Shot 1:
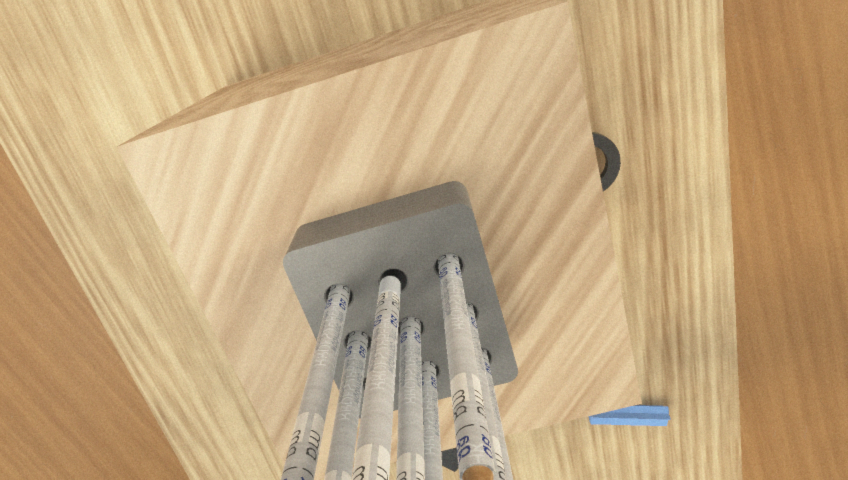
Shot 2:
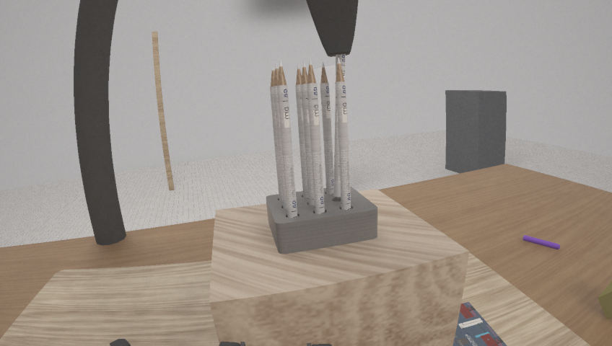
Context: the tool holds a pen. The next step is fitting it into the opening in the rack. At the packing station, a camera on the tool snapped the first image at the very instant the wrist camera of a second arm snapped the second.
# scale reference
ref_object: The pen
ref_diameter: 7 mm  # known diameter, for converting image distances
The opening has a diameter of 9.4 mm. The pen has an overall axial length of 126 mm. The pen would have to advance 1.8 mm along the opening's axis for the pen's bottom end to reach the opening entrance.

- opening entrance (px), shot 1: (393, 281)
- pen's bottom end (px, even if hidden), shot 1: (390, 284)
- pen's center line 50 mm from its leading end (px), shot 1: (381, 367)
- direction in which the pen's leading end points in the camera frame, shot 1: [0.01, -0.33, 0.94]
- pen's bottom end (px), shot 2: (337, 196)
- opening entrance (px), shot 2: (337, 199)
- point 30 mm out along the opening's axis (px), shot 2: (336, 161)
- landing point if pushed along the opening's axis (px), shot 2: (337, 199)
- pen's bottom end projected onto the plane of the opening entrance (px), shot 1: (390, 281)
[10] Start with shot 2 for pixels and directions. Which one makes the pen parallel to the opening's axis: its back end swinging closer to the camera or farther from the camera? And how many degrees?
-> closer, 1 degree
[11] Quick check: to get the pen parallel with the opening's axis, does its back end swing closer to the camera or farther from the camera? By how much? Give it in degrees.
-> closer, 1 degree
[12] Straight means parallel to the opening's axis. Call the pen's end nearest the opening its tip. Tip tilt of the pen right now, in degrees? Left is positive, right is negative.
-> +4°
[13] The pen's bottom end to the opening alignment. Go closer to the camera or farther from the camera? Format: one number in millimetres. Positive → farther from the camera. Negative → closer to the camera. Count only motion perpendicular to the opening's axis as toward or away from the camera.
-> -1.0
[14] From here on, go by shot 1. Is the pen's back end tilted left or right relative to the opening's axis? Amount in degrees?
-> left, 1 degree
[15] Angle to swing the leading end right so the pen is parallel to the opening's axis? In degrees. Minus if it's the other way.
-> -1
